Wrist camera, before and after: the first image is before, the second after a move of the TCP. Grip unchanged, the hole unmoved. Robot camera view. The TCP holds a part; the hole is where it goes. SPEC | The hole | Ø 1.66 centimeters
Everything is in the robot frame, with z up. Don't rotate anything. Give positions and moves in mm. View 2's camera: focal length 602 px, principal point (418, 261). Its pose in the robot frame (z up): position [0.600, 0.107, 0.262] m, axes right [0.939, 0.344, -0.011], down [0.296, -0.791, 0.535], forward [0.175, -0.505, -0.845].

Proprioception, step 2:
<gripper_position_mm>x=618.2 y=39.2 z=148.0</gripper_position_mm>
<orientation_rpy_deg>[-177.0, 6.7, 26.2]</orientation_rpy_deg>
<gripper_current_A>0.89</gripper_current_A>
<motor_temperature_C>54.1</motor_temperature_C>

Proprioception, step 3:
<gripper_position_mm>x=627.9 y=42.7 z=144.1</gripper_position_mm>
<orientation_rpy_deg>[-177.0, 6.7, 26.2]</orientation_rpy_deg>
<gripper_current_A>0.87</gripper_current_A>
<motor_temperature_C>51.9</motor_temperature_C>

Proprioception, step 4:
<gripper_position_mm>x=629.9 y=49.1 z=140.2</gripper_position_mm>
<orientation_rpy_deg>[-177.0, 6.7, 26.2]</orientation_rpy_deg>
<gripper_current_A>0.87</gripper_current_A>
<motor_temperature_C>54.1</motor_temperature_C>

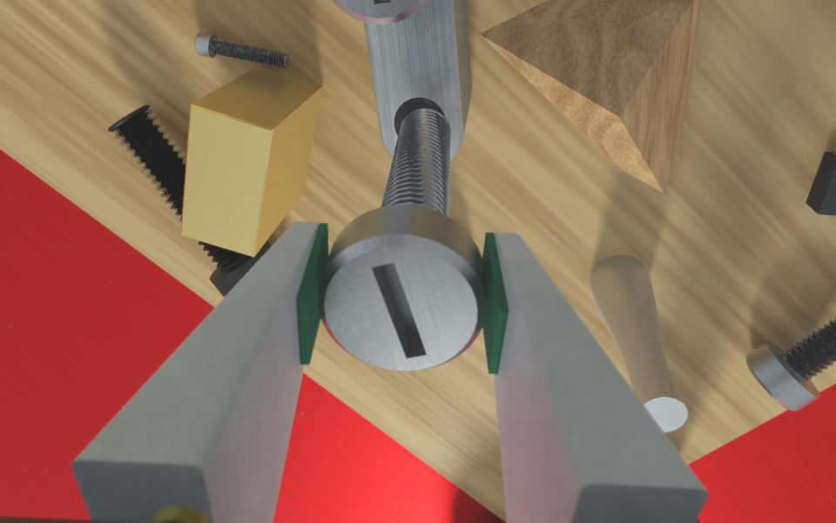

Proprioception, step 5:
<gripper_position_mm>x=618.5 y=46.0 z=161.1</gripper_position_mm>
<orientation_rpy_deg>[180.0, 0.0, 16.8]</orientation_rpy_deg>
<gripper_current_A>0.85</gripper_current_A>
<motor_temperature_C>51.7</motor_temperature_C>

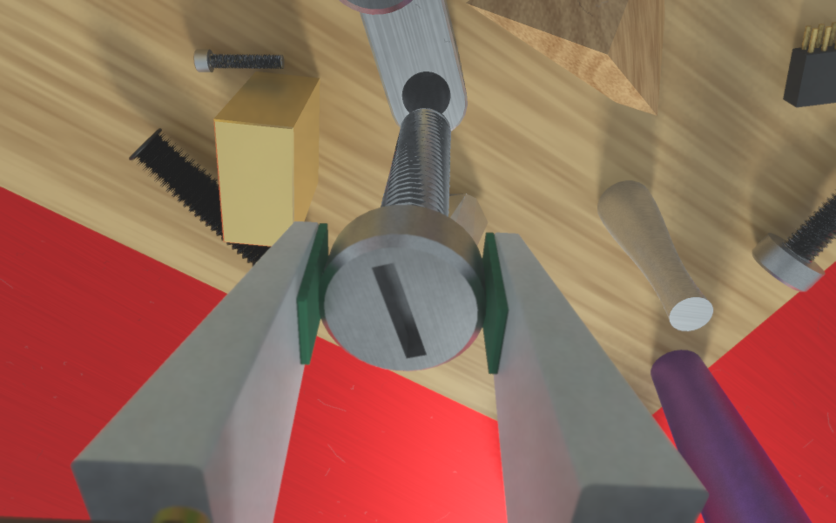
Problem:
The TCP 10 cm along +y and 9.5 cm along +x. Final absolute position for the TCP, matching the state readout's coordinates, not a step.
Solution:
x=713.5 y=146.0 z=161.1
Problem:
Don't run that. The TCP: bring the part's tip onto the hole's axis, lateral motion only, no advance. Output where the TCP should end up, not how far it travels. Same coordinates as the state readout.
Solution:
x=617.8 y=48.5 z=161.1
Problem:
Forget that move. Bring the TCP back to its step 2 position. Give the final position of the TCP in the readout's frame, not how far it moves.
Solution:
x=618.2 y=39.2 z=148.0
